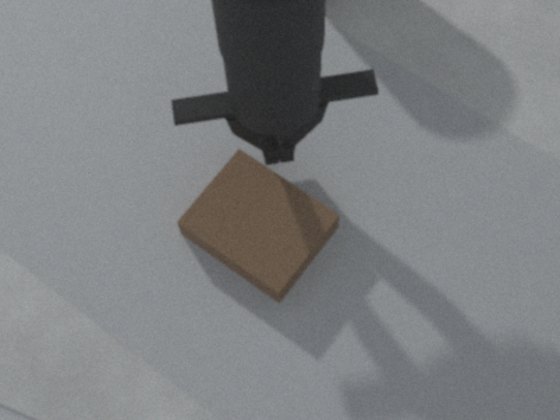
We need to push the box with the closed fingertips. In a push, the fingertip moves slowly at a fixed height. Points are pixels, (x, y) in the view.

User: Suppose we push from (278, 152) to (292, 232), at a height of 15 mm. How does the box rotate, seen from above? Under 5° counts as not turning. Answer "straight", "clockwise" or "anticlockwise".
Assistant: clockwise
